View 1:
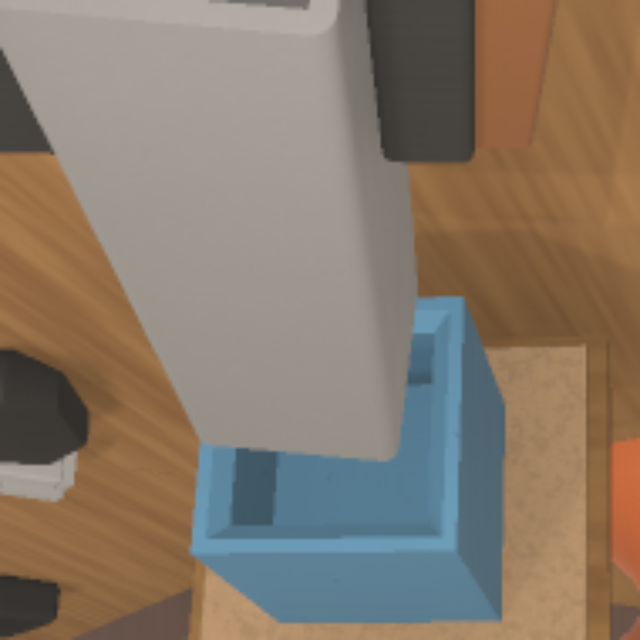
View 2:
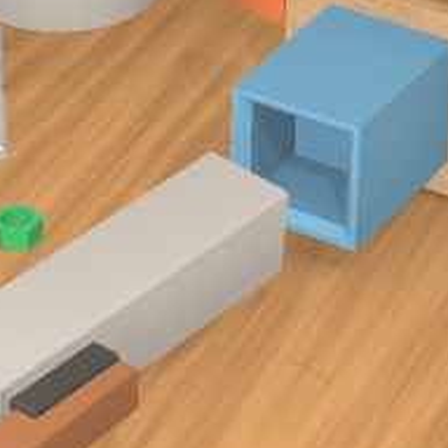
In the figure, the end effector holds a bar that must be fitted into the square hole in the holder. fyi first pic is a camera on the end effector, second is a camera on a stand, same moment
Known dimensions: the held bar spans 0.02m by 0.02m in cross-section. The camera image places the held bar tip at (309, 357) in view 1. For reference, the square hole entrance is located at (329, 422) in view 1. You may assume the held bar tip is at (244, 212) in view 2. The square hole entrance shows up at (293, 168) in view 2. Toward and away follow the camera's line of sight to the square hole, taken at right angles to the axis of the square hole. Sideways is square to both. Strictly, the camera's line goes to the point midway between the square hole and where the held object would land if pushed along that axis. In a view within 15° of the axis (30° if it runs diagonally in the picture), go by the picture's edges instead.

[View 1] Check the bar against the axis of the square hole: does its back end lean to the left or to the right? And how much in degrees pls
Right, 8°
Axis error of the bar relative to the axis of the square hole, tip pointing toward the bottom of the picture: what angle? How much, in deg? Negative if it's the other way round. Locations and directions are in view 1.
0
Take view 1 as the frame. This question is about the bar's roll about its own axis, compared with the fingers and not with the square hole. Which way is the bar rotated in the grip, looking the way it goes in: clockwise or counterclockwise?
clockwise
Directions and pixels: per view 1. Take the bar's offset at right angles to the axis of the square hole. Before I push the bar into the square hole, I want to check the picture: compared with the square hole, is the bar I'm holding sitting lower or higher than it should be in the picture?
higher
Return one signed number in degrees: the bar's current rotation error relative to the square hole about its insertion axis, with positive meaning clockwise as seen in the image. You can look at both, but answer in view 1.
4
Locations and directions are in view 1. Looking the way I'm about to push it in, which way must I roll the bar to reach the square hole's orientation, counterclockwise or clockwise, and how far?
Counterclockwise, 4°.
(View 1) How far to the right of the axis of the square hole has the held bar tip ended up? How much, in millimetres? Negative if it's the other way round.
1.5
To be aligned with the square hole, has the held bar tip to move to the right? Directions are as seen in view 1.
No
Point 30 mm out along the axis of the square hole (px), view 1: (261, 326)
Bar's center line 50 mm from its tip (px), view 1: (248, 126)
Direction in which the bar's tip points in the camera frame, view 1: [-0.02, 0.38, 0.93]
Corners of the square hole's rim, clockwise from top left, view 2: (247, 106), (343, 138), (339, 231), (244, 198)
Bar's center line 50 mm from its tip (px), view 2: (73, 328)
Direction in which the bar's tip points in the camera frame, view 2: [0.68, -0.38, 0.63]
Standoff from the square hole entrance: 16.5 mm
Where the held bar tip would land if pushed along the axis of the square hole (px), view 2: (286, 173)
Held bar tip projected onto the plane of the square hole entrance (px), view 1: (343, 408)
